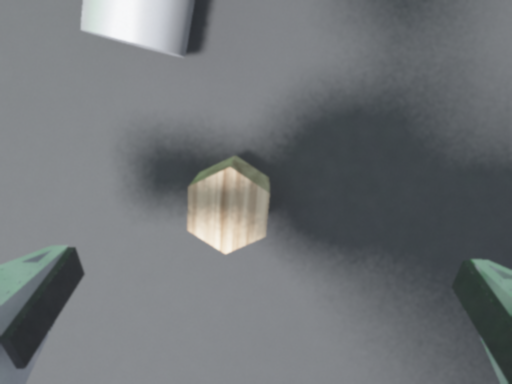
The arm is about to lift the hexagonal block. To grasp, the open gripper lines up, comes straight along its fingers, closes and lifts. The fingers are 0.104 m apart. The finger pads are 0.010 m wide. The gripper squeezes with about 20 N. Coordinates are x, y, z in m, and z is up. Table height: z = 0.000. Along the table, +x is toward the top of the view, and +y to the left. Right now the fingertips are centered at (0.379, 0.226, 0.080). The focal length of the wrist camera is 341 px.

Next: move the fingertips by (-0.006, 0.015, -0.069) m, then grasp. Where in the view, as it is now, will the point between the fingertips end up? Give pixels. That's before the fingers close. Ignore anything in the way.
(235, 206)

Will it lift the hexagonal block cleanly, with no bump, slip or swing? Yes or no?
Yes
